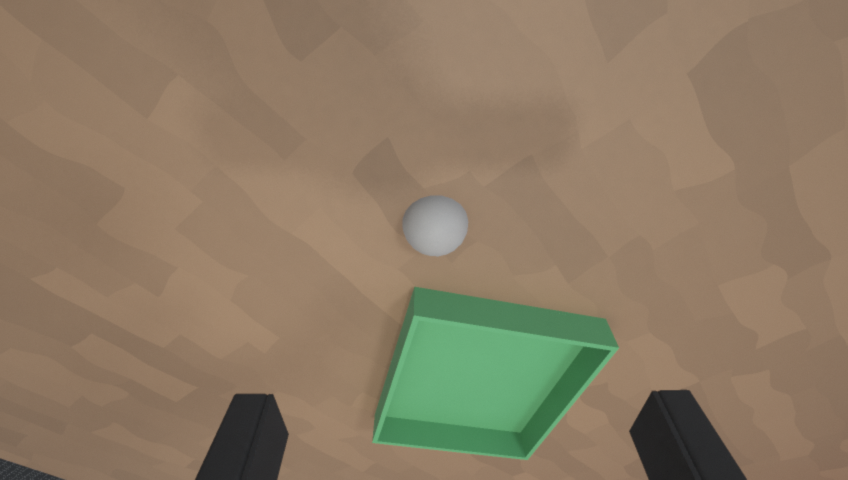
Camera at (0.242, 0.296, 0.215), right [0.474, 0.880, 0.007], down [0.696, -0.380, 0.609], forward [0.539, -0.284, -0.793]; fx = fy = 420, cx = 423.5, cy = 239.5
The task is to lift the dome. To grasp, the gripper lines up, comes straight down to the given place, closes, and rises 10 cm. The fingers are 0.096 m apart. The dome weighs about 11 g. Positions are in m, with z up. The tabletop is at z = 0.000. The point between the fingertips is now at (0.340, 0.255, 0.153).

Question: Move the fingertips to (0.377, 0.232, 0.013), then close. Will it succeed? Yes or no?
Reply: No
